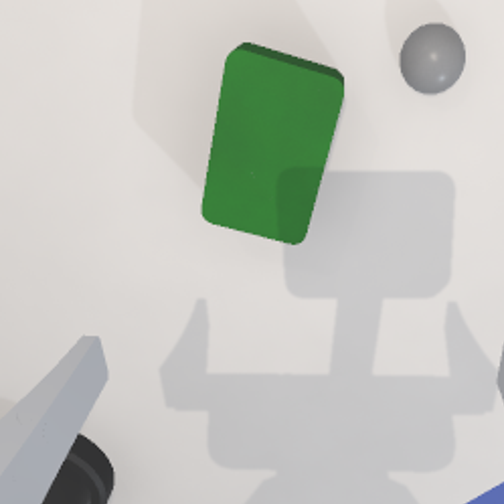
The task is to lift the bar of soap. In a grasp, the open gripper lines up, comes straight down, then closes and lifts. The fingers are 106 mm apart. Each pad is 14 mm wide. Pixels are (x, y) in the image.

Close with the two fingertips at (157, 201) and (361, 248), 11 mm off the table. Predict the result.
It's held firmly, and lifts cleanly.
